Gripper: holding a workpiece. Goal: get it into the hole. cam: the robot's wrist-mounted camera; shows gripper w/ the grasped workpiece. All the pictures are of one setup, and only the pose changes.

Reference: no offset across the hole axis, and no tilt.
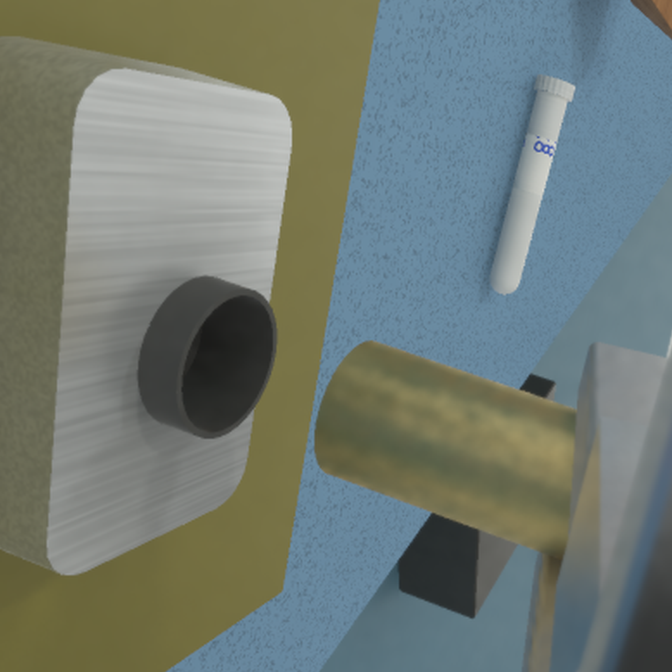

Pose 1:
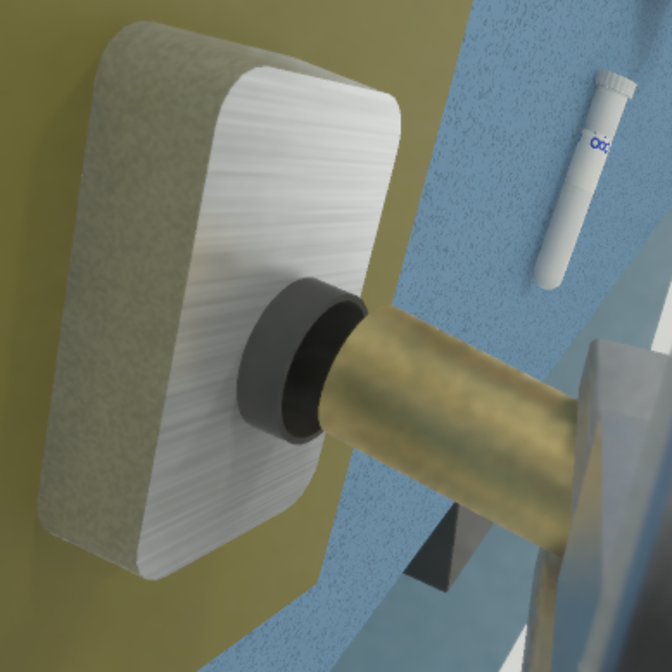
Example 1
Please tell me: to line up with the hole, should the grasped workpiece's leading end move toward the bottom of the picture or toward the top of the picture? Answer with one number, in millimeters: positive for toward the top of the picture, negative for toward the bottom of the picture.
-2.6

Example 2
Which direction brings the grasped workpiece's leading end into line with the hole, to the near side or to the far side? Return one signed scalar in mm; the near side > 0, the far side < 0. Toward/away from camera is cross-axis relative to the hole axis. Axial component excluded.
-1.2

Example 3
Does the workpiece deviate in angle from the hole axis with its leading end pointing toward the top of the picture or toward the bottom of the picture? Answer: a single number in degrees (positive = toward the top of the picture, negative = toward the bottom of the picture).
4
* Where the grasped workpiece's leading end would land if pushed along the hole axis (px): (329, 356)

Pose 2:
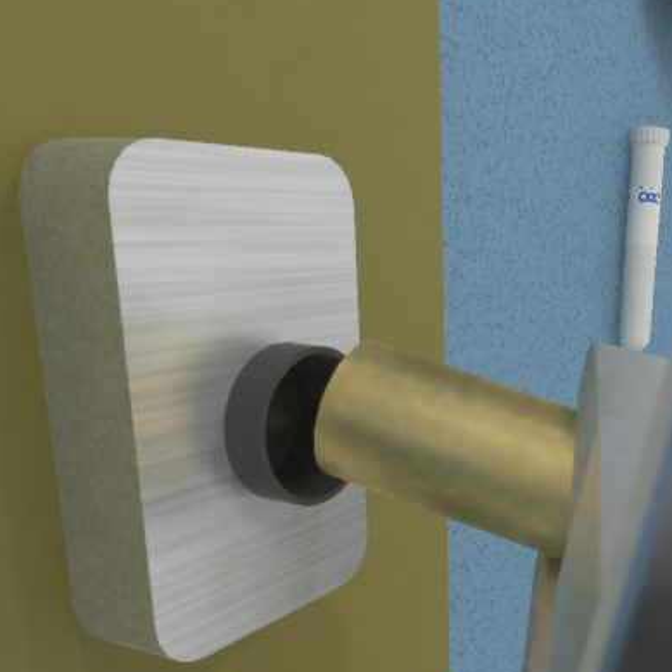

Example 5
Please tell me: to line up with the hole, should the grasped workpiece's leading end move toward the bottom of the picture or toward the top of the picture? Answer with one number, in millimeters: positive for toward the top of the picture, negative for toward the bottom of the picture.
-4.2

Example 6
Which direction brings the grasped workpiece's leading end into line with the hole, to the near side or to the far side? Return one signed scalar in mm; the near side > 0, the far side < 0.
2.4

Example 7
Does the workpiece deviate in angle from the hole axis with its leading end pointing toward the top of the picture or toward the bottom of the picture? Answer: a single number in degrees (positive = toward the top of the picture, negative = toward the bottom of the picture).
11
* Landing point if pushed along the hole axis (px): (330, 405)

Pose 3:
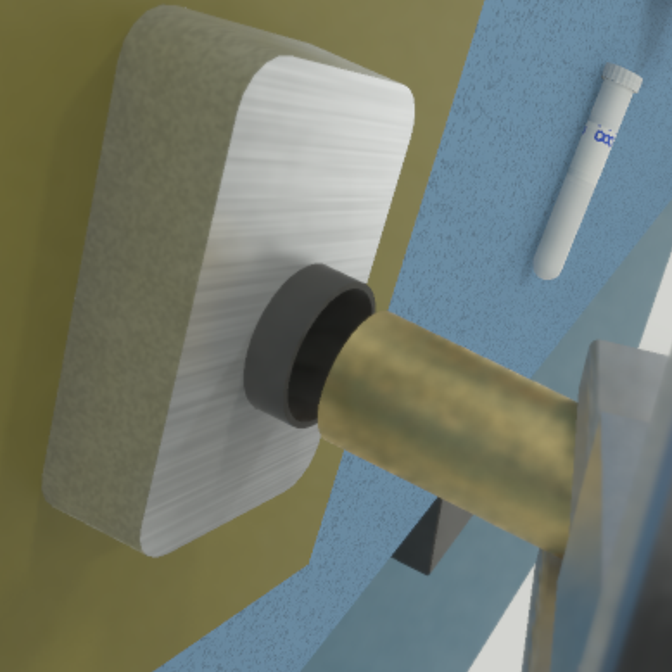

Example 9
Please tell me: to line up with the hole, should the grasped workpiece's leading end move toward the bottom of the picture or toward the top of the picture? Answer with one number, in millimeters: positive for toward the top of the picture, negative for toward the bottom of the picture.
1.2

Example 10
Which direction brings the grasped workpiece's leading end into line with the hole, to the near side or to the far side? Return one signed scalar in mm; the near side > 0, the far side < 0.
-2.6

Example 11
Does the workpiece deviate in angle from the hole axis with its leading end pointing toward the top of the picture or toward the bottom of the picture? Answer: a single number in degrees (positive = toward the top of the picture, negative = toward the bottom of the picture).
1
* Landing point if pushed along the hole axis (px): (323, 359)

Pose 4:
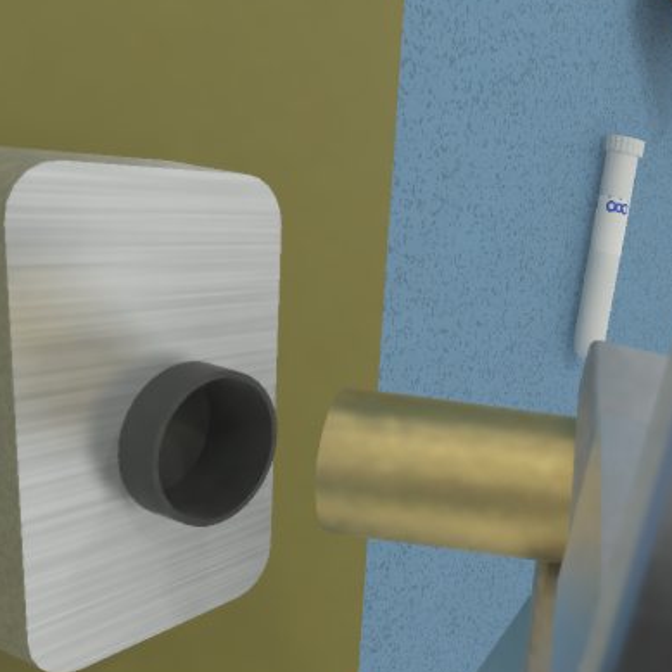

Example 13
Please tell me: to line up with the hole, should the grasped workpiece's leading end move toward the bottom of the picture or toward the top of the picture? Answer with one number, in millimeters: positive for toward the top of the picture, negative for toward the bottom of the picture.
-4.6

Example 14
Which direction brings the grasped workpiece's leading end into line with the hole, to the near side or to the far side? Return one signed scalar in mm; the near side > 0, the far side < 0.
1.6

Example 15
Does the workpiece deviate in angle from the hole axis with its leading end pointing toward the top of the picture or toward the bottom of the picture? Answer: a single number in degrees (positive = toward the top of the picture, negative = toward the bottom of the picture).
-10
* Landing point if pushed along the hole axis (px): (233, 427)

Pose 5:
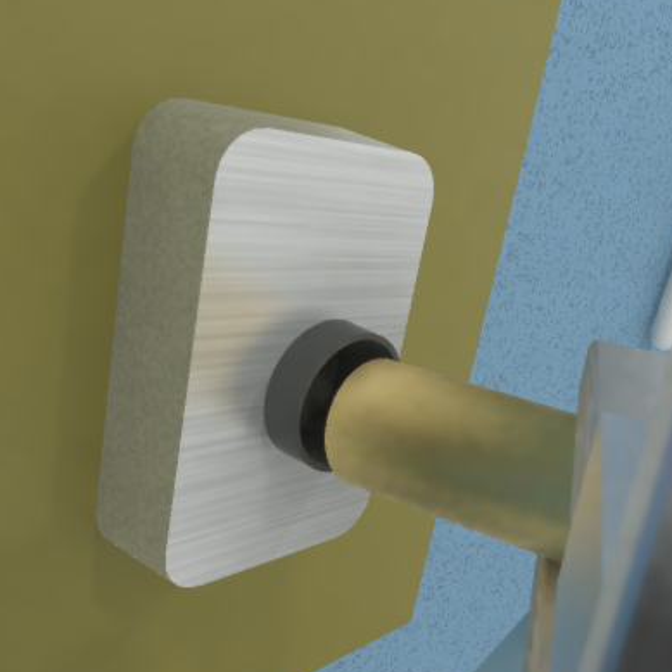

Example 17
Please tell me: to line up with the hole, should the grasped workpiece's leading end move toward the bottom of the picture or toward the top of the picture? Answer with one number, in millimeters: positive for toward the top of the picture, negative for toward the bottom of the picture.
1.4

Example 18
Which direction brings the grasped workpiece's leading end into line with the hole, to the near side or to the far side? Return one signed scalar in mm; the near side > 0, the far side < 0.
1.5

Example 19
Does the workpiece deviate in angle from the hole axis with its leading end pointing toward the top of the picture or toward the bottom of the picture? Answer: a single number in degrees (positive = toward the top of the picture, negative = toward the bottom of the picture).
-7
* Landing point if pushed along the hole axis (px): (352, 412)
